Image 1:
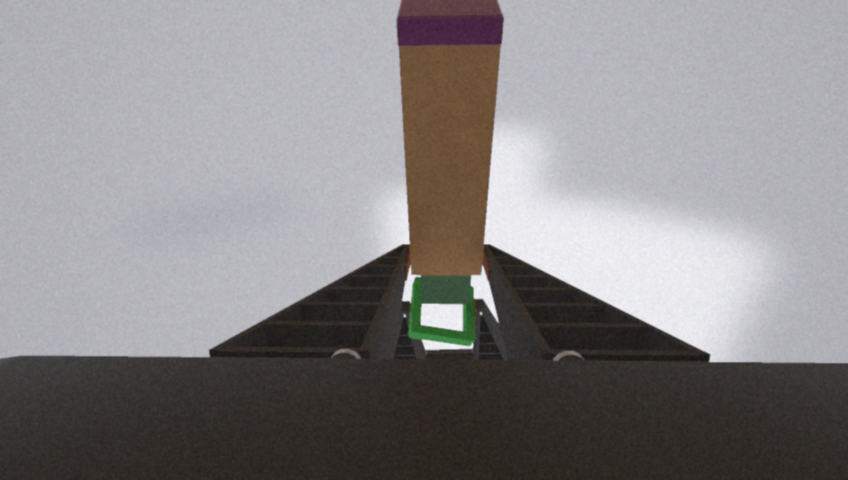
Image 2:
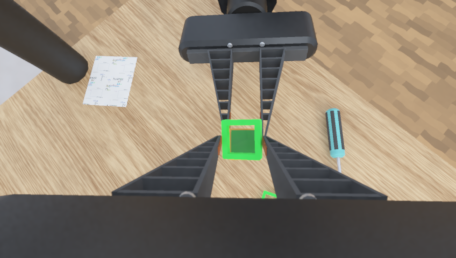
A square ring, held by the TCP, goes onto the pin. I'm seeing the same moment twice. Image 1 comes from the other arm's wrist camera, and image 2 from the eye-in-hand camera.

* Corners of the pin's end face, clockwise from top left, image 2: [231, 130], [257, 130], [257, 156], [230, 155]
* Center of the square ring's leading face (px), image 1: [444, 307]
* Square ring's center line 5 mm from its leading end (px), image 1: [441, 312]
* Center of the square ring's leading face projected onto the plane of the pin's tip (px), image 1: [444, 290]
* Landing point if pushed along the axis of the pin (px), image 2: [243, 139]
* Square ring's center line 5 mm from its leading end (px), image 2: [240, 139]
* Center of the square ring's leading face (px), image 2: [242, 138]
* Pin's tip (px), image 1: [445, 286]

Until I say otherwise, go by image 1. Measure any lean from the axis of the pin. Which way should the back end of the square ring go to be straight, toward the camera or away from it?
Toward the camera, by 11°.

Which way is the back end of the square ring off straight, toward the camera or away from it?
Away from the camera, by 11°.

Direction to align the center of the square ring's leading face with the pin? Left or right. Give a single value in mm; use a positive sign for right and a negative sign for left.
0.4

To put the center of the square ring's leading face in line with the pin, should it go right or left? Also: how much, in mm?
Right, 0.4 mm
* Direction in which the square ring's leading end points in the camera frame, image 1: [0.23, -0.60, -0.77]
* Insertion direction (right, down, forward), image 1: [-0.02, -0.76, -0.65]
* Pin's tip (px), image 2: [243, 142]

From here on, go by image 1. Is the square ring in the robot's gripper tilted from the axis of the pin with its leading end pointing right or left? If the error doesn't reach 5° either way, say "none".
Right

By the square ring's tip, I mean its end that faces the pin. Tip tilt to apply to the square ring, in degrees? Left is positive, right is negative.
+15°
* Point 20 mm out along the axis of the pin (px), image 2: [243, 141]
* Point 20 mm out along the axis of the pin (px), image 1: [444, 317]

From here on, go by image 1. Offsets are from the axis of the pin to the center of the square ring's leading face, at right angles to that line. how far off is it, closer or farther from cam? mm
closer, 2.3 mm

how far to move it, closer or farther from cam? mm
farther, 2.3 mm

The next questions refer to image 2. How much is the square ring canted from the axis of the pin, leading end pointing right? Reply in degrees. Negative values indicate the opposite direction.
15

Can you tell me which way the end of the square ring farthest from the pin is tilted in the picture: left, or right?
Left

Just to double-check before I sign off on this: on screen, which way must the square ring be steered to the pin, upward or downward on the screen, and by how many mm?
Downward, 2.3 mm
